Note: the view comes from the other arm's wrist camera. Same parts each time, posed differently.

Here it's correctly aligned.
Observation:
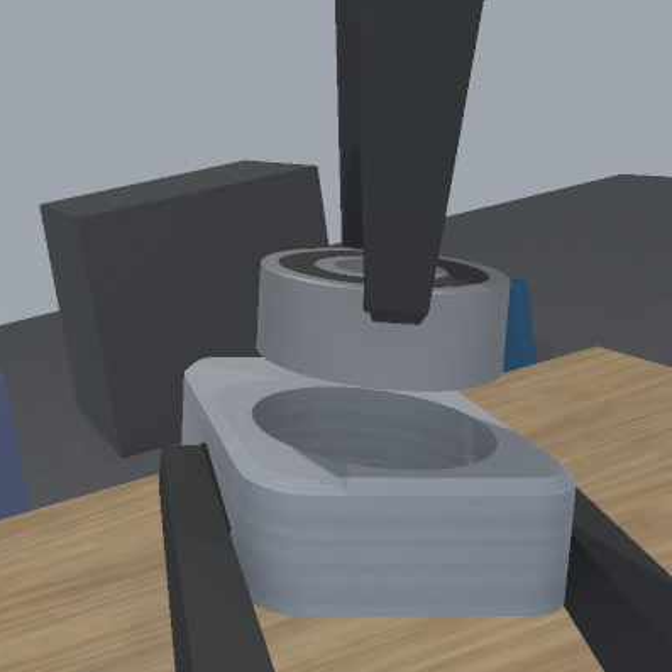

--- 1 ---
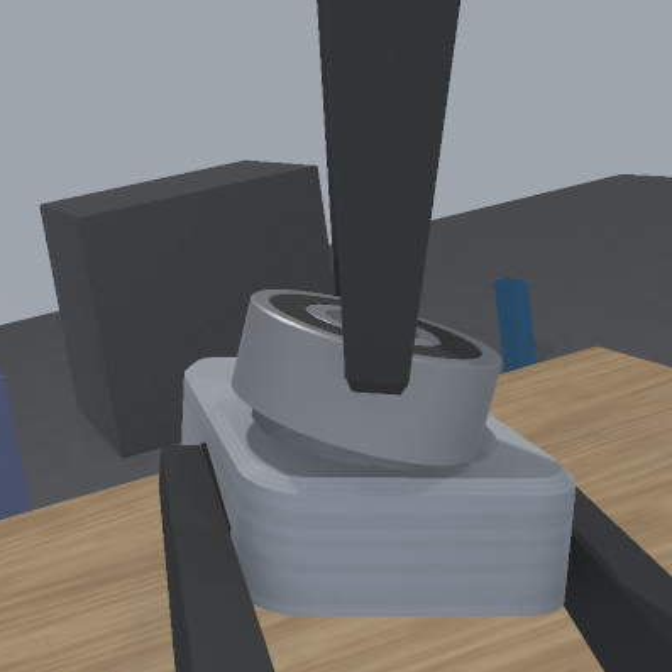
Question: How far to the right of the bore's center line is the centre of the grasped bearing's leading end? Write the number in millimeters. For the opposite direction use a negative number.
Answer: -2.5
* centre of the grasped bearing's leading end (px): (349, 411)
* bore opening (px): (369, 423)
